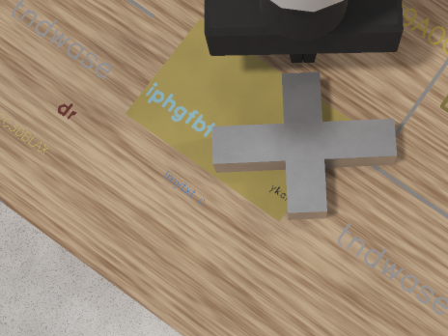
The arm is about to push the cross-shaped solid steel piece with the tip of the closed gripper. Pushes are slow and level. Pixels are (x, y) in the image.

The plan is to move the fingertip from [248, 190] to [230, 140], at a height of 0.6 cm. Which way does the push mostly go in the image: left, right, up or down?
up

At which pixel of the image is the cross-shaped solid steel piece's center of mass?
[303, 146]

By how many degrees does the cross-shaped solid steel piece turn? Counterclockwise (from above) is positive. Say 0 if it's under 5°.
-23
